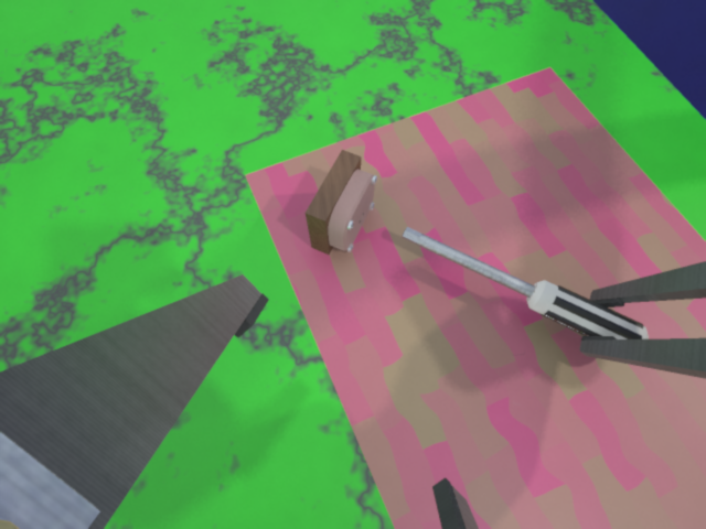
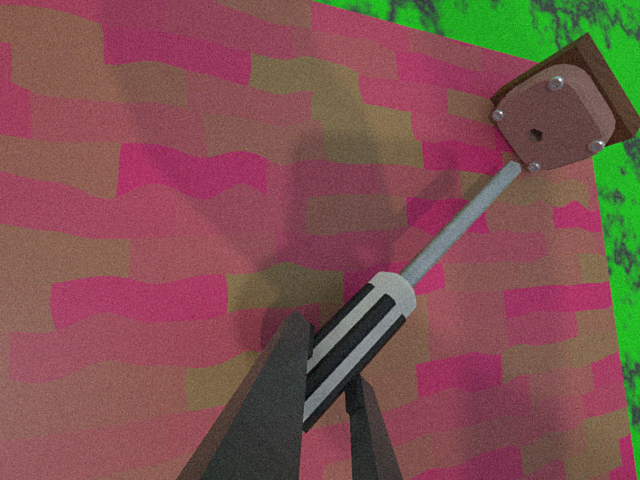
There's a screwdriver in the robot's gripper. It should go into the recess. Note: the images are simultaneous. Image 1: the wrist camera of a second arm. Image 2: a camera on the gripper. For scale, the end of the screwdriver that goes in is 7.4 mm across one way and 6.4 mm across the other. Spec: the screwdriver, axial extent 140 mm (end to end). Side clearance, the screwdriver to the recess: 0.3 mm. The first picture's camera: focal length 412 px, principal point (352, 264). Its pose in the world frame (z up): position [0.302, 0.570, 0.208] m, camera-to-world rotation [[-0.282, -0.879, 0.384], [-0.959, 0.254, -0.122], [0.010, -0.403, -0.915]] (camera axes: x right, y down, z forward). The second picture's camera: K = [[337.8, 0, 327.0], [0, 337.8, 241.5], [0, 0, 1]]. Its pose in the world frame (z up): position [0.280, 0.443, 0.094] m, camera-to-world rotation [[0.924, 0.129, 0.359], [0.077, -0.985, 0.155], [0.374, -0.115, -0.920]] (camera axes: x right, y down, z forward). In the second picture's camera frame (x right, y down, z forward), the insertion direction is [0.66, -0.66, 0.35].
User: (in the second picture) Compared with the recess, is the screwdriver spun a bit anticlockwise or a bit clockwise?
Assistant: anticlockwise
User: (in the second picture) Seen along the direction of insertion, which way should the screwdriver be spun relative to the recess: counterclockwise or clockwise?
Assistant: It should be spun clockwise.
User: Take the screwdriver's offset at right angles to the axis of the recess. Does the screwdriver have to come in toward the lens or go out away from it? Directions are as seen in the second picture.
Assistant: out
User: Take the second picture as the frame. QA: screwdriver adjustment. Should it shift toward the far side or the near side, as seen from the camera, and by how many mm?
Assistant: Far side, 3 mm
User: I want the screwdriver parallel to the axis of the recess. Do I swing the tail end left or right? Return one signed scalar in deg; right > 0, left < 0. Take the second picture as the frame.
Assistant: 3
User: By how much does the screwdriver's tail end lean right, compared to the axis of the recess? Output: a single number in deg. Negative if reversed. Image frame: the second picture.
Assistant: -3
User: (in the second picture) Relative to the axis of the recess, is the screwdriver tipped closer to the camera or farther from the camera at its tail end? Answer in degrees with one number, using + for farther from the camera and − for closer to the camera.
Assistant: -2
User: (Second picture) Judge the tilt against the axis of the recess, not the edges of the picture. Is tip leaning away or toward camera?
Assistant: away
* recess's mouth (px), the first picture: (361, 217)
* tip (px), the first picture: (404, 232)
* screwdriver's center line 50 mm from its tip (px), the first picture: (482, 268)
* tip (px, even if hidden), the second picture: (513, 167)
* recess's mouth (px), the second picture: (534, 136)
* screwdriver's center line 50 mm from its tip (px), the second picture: (448, 235)
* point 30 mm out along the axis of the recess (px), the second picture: (504, 172)
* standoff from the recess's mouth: 28 mm
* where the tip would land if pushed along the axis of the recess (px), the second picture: (541, 132)
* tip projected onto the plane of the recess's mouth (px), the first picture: (361, 215)
